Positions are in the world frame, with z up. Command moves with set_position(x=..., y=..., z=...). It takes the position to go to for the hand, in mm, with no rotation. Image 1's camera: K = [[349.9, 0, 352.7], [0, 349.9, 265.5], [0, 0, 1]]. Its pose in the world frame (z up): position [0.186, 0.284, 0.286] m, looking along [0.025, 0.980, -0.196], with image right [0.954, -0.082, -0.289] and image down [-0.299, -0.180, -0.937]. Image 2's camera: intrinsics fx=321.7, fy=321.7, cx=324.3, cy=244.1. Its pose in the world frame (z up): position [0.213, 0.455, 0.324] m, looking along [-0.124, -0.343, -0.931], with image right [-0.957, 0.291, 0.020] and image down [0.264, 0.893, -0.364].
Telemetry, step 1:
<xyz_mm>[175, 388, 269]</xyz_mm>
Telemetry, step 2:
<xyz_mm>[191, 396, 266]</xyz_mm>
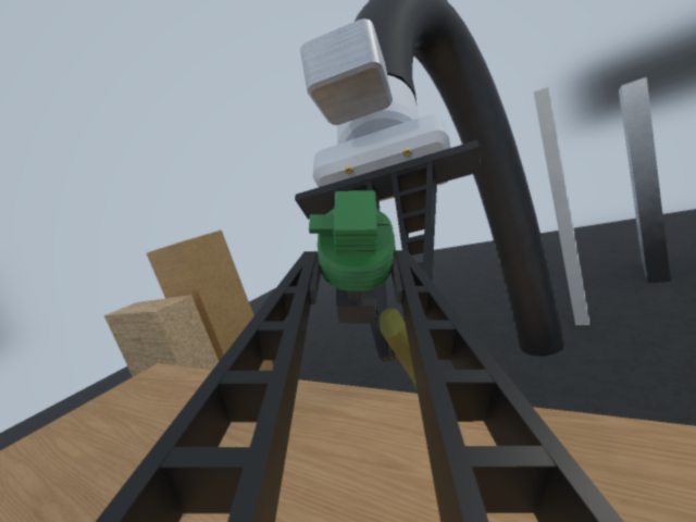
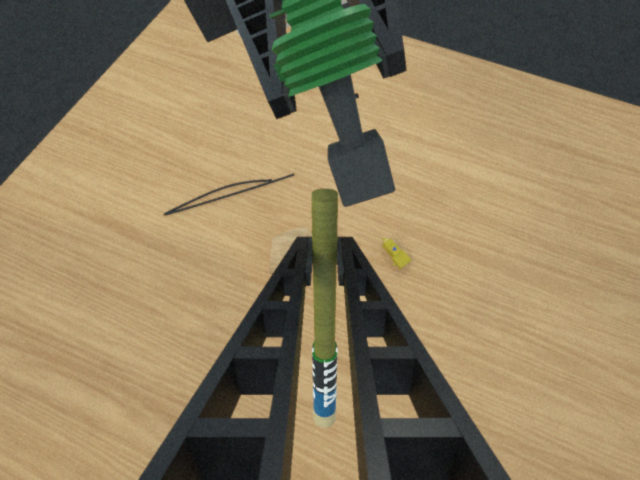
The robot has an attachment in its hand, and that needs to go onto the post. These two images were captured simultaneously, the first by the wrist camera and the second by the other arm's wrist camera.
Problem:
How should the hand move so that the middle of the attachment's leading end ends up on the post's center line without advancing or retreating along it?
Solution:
set_position(x=200, y=387, z=261)

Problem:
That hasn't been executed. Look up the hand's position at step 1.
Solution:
[175, 388, 269]
